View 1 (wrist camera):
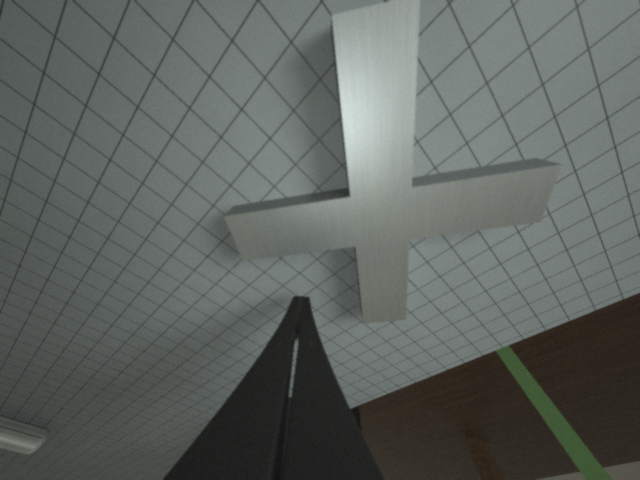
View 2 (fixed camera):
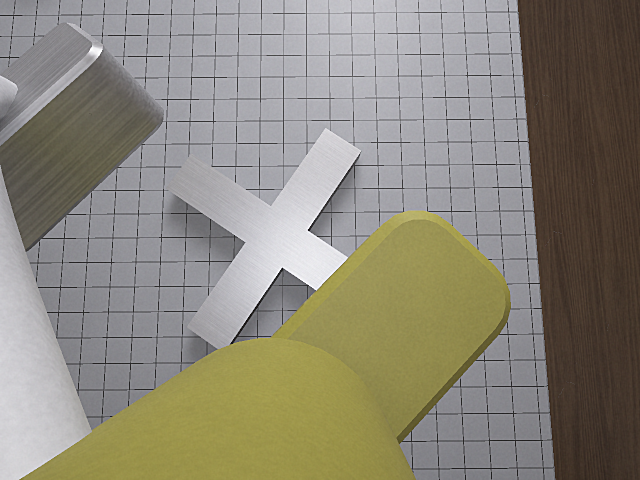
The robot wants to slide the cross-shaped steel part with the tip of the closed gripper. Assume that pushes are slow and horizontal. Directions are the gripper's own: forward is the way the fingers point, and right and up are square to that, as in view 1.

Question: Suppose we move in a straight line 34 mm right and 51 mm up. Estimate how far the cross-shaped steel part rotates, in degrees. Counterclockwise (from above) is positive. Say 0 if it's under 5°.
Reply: 0

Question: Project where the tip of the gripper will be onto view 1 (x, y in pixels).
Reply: (372, 221)

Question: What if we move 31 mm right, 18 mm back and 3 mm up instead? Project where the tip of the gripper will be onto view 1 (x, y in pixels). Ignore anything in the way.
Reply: (360, 322)
